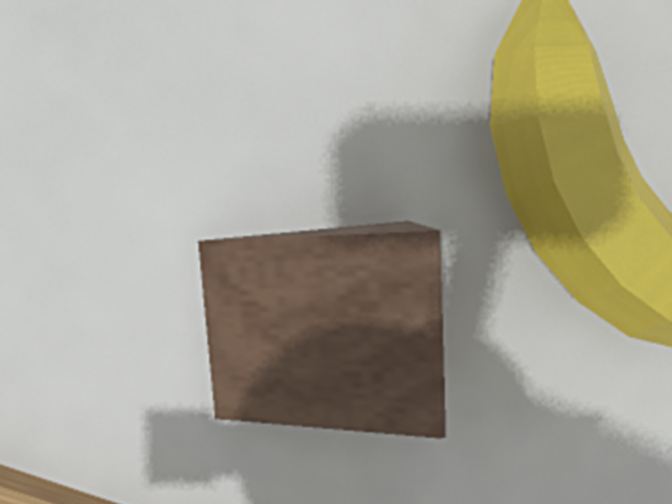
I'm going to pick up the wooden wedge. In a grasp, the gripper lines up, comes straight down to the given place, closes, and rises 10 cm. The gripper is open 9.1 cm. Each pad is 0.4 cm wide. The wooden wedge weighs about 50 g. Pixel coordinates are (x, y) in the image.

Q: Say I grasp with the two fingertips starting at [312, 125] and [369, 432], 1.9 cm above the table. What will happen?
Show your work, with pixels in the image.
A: Way in: clear.
The fingers overlap it by 1.4 cm from their tips.
Width at the pads: 5.6 cm
Once gripped, the pads press on it about 5° from head-on.
Weight: about 50 g
Center of mass: [344, 326], 0.2 cm horizontally from the middle of where it's gripped
The pads can hold that.
Answer: It's held firmly, and lifts cleanly.
